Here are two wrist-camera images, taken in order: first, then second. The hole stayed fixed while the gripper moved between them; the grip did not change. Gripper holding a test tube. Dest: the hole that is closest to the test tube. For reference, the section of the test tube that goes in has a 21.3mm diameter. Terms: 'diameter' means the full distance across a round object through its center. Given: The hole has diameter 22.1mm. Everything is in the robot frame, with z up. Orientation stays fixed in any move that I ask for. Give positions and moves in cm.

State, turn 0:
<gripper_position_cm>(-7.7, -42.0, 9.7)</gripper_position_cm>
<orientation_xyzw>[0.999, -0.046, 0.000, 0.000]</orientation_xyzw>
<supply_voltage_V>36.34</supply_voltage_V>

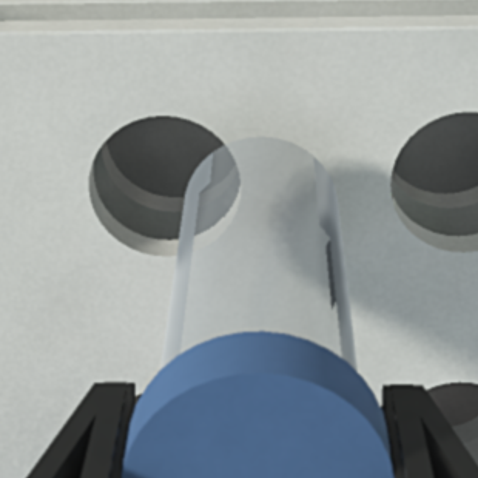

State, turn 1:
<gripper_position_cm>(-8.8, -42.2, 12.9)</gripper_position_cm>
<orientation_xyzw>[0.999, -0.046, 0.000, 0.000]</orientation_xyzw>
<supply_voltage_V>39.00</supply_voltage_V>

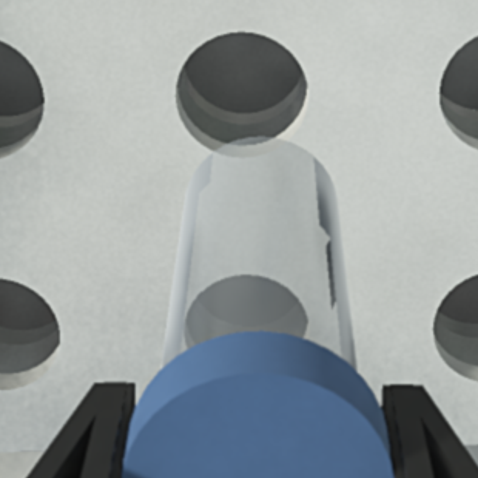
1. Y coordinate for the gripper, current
-42.2
